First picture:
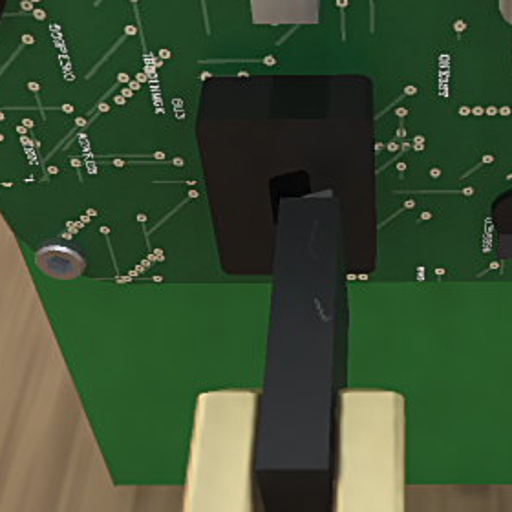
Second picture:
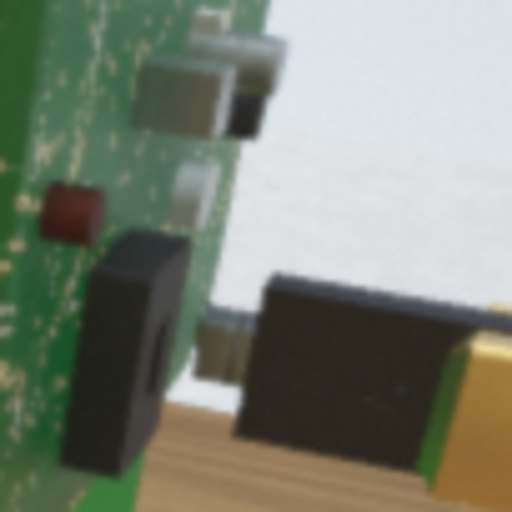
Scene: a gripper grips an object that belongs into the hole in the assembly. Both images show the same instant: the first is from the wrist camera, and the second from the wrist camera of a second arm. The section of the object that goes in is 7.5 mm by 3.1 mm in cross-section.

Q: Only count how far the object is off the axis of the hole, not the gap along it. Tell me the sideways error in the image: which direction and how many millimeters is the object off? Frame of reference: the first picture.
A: Right, 3 mm
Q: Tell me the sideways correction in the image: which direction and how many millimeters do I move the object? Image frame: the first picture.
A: Left, 3 mm
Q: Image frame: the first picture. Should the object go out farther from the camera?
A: Yes
